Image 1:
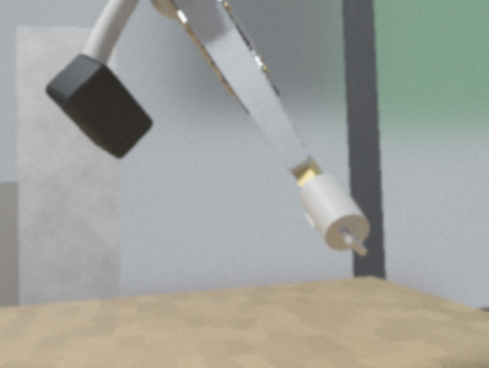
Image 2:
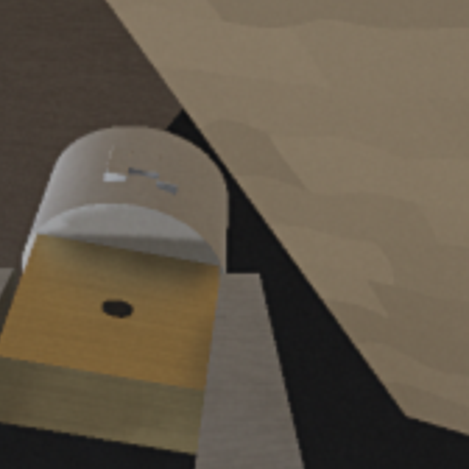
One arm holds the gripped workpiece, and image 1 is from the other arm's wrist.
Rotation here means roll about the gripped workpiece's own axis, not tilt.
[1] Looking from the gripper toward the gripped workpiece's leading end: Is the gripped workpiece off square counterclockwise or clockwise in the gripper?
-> clockwise
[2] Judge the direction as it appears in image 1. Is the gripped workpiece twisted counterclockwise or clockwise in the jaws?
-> counterclockwise
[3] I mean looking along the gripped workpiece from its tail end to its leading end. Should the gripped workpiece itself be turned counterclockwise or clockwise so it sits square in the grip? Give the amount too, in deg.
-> counterclockwise, 11 degrees
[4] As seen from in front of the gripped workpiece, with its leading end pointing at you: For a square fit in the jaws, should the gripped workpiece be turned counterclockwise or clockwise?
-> clockwise
